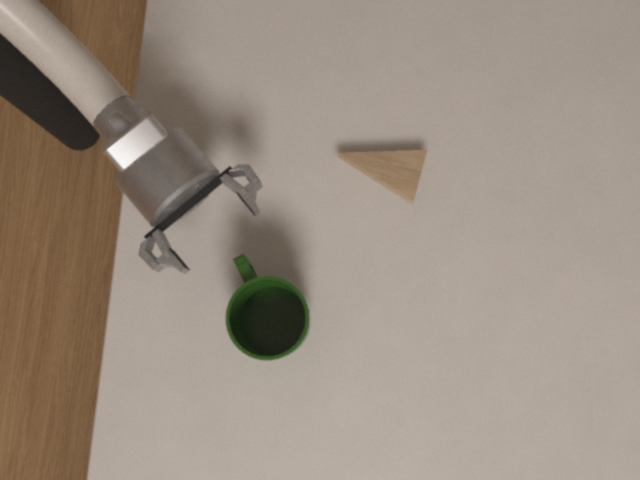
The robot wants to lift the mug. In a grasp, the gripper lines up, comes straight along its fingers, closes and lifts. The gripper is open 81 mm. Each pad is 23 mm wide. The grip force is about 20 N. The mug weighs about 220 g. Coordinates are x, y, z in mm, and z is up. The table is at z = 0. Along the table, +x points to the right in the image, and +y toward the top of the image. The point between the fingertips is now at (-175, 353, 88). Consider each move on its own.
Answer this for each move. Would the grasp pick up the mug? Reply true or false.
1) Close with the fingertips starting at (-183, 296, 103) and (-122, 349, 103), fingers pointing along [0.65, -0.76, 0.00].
false
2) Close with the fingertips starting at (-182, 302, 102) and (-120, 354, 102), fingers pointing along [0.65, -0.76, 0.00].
false
